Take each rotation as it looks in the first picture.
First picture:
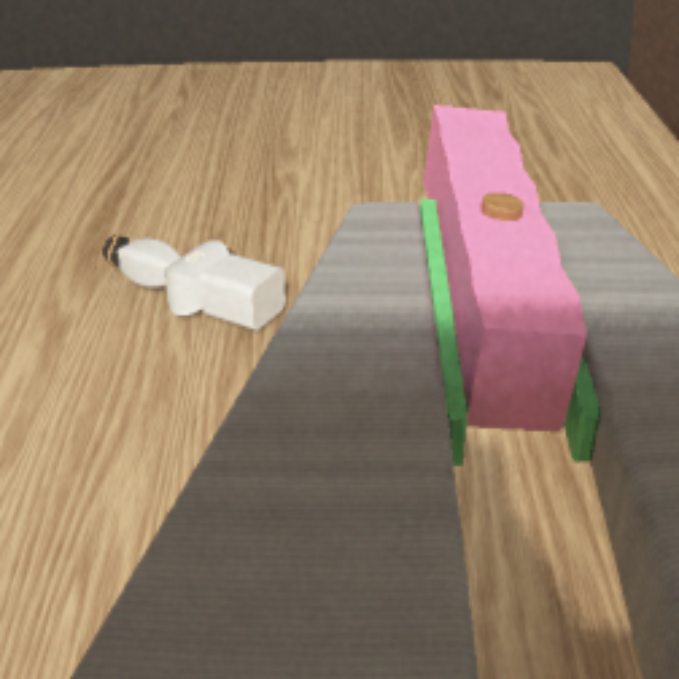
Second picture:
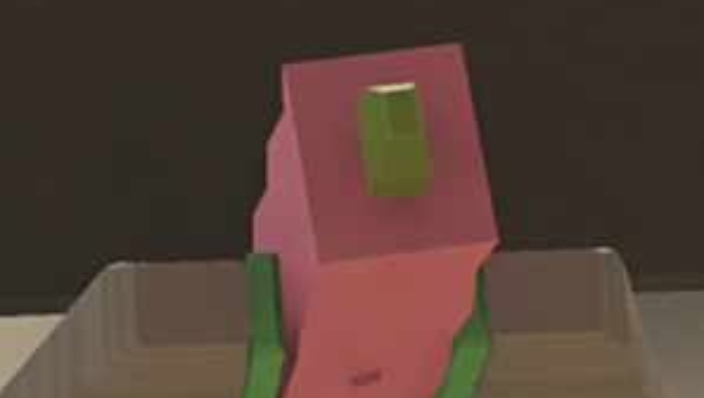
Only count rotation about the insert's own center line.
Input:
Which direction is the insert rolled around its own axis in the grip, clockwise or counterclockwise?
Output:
Clockwise
